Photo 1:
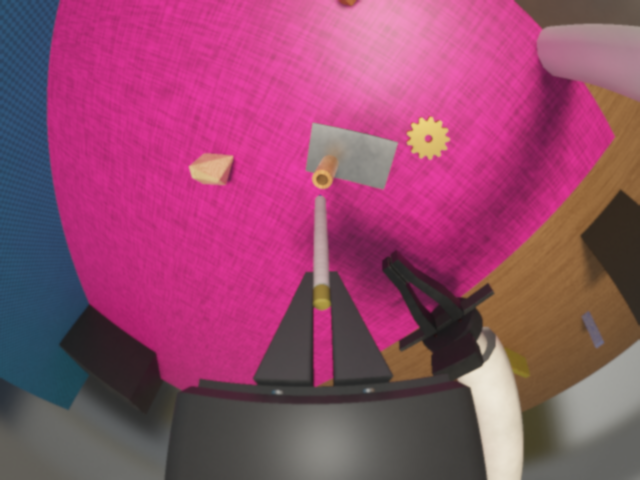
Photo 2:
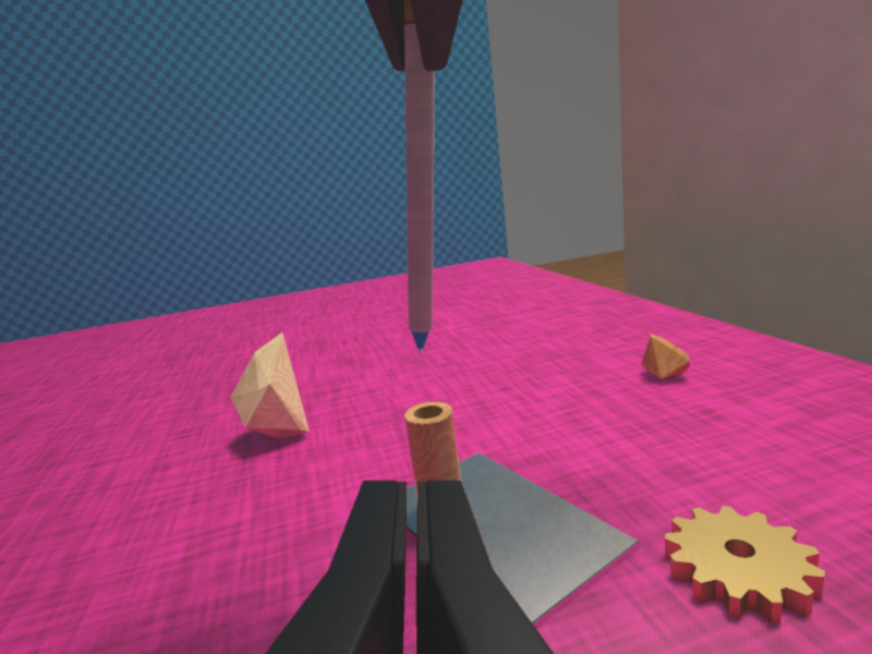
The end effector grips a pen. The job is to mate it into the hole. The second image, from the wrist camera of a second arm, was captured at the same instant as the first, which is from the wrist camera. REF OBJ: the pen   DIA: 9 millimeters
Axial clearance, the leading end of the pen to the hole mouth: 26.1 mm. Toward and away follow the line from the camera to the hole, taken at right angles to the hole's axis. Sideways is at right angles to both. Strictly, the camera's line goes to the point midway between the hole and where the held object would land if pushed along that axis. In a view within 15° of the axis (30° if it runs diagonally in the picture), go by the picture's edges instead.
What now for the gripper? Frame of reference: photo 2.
Swing the pen's back end 7.1° to the left and 8.9° further from the camera, pivoting on its leading end. Shift the pen 4.2 mm further from the camera. Then guide it straight in.
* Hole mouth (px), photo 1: (322, 179)
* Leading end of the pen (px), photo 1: (320, 194)
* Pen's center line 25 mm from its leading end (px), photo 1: (320, 209)
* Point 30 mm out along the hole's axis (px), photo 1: (315, 193)
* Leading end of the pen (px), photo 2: (420, 354)
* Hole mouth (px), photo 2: (428, 412)
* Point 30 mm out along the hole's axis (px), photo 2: (418, 341)
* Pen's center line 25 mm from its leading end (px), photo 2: (420, 292)
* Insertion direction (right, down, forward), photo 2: [0.12, 0.95, 0.28]
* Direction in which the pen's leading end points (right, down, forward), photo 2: [-0.01, 0.91, 0.42]
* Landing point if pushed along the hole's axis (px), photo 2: (429, 416)
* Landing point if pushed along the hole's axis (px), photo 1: (325, 182)
